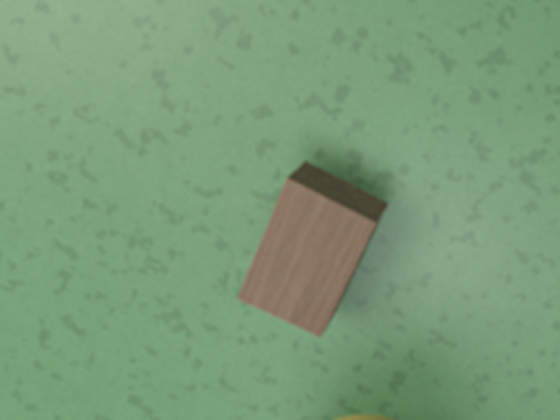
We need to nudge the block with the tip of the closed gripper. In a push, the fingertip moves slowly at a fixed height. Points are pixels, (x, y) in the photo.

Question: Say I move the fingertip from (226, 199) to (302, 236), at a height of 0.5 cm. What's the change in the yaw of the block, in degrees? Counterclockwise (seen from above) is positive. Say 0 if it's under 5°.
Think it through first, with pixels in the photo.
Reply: In the photo, it goes mostly right.
The center of mass is at (313, 250). Projected to the push's height, it's at (317, 245).
The push's line passes through the center of mass.
Pushing right, through the center of mass, slides it with almost no turn.
Answer: 0
